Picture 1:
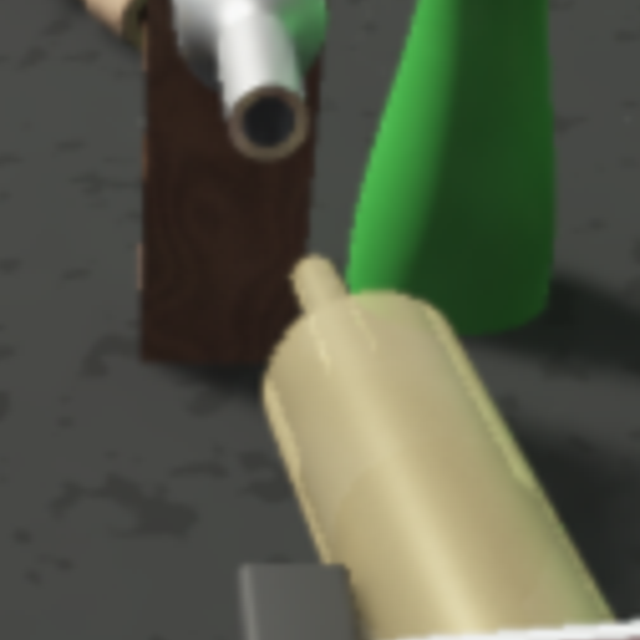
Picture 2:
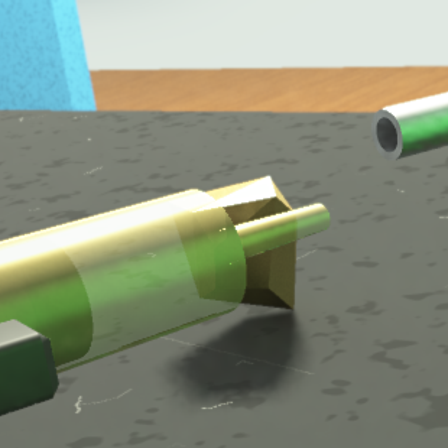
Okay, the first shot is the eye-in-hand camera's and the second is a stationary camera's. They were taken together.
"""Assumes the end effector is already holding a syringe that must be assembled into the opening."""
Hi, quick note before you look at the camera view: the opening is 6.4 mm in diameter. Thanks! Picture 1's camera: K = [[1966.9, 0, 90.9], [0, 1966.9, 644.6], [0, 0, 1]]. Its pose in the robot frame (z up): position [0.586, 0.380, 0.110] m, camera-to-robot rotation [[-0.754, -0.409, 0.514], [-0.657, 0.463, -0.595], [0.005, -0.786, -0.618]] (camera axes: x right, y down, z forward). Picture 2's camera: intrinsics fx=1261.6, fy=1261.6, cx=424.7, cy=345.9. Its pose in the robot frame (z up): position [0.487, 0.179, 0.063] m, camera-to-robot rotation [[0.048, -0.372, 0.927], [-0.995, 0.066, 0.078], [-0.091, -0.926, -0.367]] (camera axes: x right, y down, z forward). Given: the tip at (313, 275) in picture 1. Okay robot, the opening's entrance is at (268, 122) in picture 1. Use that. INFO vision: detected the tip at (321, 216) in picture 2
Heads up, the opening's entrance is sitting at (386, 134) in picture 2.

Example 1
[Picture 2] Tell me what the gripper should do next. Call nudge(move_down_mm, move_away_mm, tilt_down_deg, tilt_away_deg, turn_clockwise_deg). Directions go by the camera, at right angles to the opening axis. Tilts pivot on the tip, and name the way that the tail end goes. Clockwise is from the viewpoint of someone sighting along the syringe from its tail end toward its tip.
nudge(-10.9, 1.4, -1, 7, 0)
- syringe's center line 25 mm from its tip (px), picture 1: (364, 385)
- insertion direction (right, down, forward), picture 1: [0.00, -0.62, 0.79]
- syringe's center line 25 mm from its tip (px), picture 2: (204, 253)
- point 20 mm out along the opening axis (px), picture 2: (294, 158)
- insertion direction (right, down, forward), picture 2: [0.78, -0.29, 0.55]
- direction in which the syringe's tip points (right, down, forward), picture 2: [0.70, -0.30, 0.64]
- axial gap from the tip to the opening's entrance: 19 mm
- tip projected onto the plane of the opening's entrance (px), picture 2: (406, 192)
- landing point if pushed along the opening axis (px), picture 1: (299, 202)
